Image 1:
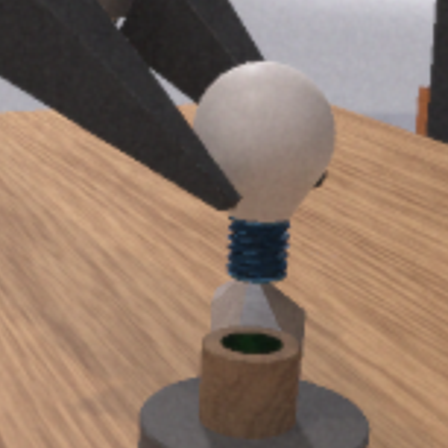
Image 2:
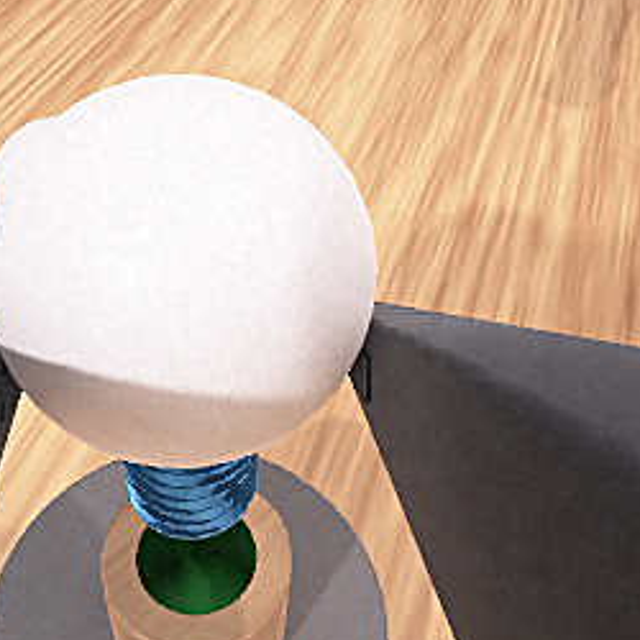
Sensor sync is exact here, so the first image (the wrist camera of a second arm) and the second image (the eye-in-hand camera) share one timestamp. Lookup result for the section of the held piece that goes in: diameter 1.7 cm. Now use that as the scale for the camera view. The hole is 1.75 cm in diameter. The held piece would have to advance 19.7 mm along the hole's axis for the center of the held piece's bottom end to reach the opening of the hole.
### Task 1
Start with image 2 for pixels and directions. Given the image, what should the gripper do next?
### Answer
It's lined up and straight, so slide it straight in.

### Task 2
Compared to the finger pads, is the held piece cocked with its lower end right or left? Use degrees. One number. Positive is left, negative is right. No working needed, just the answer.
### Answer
0
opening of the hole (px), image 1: [251, 343]
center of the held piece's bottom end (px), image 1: [256, 274]
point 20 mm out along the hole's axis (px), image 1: [256, 273]
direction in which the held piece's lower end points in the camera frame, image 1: [-0.02, 0.93, 0.35]
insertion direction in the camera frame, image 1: [-0.02, 0.93, 0.36]
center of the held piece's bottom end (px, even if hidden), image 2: [192, 482]
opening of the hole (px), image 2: [196, 555]
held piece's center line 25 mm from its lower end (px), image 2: [186, 359]
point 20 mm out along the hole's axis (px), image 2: [193, 481]
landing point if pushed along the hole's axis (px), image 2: [195, 554]
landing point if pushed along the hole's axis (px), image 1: [252, 342]
